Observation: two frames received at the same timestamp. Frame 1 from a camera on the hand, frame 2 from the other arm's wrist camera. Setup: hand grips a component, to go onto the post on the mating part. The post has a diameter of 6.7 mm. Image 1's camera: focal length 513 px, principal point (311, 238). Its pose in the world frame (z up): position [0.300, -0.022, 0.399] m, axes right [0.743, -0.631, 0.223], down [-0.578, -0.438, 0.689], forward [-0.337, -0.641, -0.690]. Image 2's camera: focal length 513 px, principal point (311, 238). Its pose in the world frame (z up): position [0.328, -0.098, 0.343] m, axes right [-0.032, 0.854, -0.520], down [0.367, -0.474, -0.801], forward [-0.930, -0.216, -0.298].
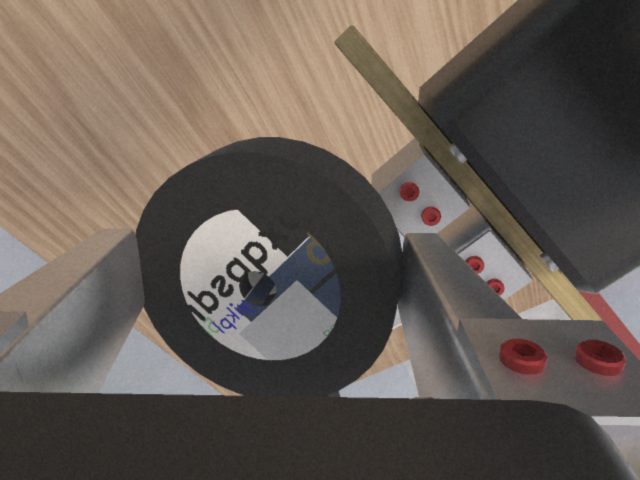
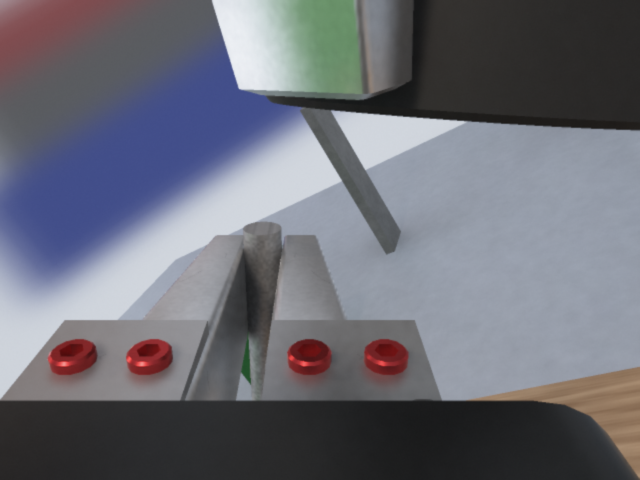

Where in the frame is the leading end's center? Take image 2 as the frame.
(453, 112)
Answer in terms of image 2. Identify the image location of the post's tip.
(262, 228)
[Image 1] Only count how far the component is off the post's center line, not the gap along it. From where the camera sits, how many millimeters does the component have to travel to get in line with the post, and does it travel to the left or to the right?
17.2 mm, to the right
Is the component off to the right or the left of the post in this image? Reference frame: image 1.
The left
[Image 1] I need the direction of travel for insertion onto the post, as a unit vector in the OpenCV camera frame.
[0.14, -0.36, 0.92]
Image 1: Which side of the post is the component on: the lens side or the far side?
the lens side
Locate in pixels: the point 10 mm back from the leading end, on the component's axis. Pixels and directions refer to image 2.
(464, 34)
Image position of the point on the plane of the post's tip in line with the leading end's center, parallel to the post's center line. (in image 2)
(439, 255)
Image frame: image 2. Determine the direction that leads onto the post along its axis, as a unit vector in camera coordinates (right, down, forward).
[0.00, 0.93, 0.37]
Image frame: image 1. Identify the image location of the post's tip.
(335, 327)
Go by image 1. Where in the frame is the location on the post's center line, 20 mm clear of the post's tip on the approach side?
(327, 372)
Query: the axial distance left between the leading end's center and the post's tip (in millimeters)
21.4
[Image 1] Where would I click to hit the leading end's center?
(279, 258)
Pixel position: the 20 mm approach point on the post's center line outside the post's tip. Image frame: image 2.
(257, 110)
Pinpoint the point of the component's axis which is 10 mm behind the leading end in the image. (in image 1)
(264, 279)
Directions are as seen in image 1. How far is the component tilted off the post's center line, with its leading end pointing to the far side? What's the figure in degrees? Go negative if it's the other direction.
-3
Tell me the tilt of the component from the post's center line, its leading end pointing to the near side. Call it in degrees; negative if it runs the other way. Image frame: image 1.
+3
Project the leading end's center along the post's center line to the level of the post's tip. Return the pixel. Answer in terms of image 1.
(296, 224)
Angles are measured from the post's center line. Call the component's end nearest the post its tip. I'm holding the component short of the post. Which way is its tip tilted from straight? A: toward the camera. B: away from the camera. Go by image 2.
A
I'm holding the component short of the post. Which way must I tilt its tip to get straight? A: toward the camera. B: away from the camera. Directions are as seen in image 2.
B
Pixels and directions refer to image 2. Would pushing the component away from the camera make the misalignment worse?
No
